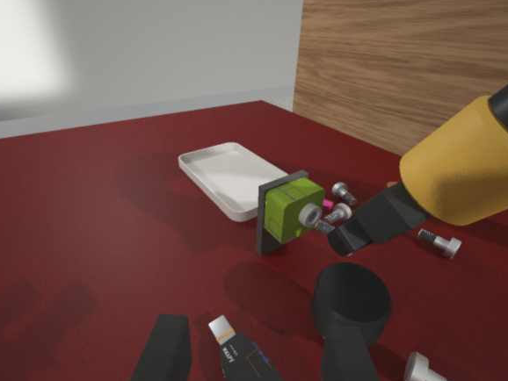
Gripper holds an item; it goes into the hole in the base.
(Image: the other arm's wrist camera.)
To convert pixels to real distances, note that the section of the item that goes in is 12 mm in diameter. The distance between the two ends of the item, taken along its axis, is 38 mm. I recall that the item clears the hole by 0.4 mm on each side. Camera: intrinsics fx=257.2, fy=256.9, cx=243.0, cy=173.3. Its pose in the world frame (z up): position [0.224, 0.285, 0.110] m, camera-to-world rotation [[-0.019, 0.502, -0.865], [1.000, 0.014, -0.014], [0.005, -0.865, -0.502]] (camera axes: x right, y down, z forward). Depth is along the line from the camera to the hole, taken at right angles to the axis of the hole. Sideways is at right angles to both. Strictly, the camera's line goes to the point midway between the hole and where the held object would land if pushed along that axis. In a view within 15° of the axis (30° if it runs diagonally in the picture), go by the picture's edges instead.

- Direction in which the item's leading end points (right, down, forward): [-0.66, -0.36, 0.66]

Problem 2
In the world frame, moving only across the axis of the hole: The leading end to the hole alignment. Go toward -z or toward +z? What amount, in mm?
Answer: 8.9 mm +z

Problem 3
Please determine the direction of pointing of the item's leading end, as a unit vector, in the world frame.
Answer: [-0.74, -0.68, -0.02]

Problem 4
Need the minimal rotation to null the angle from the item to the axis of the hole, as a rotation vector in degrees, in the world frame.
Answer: [-1, 1, -8]
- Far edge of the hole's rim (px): [316, 219]
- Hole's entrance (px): [313, 217]

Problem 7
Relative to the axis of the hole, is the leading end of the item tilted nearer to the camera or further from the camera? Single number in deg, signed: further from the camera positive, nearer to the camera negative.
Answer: -5
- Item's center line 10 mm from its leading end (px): [327, 229]
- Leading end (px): [318, 224]
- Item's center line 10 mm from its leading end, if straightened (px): [326, 230]

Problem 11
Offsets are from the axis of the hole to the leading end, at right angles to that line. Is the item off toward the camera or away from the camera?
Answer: away from the camera

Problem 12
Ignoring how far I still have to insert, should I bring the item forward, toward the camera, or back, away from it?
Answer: I should bring it forward.
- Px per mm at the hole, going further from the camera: 0.5
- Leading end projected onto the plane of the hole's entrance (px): [315, 222]

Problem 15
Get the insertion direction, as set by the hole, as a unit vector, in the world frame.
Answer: [-0.82, -0.57, 0.00]
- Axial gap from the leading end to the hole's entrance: 3.7 mm
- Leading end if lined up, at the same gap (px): [316, 219]
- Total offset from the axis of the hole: 10.1 mm
